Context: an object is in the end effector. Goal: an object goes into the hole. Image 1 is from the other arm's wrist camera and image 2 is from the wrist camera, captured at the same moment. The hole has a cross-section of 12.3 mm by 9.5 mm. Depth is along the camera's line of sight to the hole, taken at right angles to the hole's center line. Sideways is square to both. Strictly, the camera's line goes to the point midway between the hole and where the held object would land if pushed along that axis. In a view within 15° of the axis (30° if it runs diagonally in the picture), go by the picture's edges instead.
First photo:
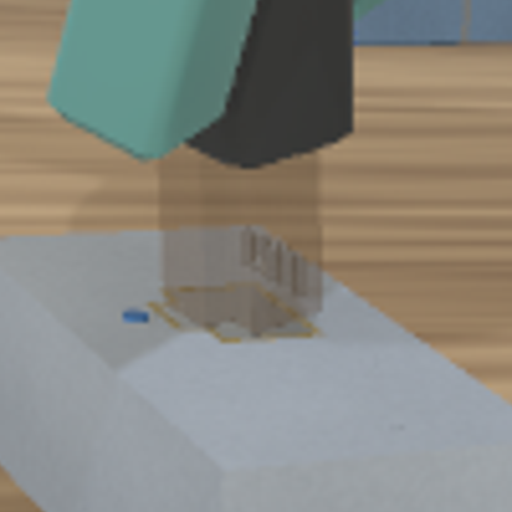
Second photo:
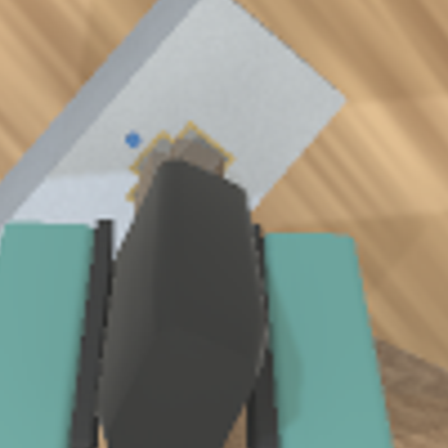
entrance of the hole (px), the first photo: (240, 312)
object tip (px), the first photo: (242, 299)
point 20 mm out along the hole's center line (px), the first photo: (253, 64)
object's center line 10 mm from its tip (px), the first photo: (238, 183)
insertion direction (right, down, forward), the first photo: [-0.12, 0.93, 0.34]
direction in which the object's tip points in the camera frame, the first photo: [-0.07, 0.86, 0.50]
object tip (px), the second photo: (181, 181)
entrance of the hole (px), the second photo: (180, 177)
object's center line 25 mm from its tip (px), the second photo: (181, 267)
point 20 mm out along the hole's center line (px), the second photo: (209, 241)
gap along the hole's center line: 1 mm
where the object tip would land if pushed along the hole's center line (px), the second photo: (180, 178)
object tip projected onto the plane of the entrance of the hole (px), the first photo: (241, 312)
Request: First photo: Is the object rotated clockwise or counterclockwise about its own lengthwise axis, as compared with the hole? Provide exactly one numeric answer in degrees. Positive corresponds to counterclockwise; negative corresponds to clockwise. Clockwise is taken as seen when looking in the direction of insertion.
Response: 16
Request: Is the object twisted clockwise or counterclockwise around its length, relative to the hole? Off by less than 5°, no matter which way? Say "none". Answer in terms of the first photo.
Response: counterclockwise
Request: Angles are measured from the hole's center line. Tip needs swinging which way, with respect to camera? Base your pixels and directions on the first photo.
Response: Toward the camera.
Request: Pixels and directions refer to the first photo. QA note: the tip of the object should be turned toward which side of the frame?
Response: Left
